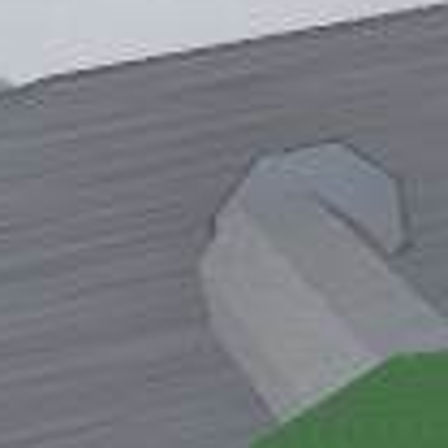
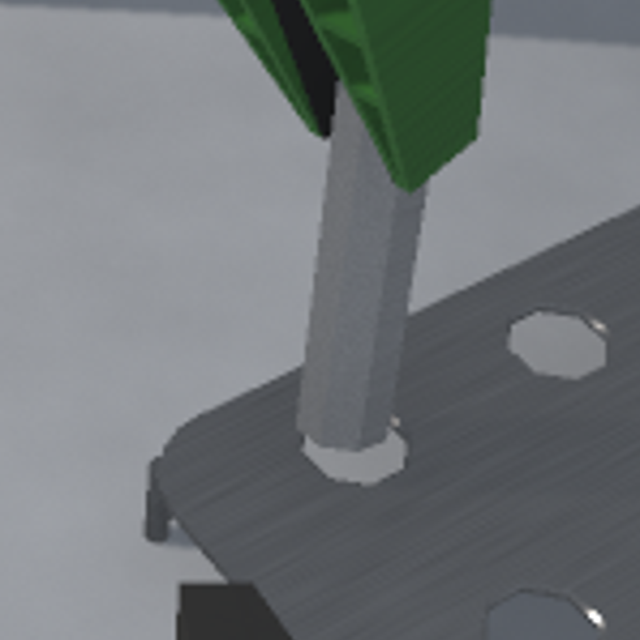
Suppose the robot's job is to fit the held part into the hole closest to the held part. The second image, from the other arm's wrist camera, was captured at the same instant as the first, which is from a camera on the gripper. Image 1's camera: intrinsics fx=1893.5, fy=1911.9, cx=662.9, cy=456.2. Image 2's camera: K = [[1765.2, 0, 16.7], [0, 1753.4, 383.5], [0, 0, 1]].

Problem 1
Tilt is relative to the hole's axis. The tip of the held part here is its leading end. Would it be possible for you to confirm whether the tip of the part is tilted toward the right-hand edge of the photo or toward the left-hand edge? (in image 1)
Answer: It is tilted toward the left-hand edge.
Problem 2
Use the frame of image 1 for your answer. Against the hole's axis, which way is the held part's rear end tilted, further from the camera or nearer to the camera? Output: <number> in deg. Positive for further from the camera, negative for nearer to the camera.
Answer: -8
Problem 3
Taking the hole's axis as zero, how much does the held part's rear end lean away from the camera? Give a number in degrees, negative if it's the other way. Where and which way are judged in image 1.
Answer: -8
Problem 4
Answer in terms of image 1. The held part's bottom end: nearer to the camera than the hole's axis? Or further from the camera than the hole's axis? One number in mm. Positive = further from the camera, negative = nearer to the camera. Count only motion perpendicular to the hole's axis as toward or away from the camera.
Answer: -1
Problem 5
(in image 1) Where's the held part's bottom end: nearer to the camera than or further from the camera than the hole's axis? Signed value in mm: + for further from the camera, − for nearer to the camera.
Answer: -1
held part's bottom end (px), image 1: [287, 275]
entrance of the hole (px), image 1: [314, 236]
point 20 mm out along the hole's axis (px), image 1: [354, 332]
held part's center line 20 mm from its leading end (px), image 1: [345, 340]
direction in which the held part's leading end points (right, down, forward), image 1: [-0.43, -0.37, 0.83]
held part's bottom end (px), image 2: [342, 423]
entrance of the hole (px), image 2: [356, 441]
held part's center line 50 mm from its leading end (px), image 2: [376, 186]
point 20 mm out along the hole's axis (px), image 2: [370, 369]
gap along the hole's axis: 7 mm
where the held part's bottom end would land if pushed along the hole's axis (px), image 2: [337, 448]
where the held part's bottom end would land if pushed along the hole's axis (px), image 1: [274, 241]
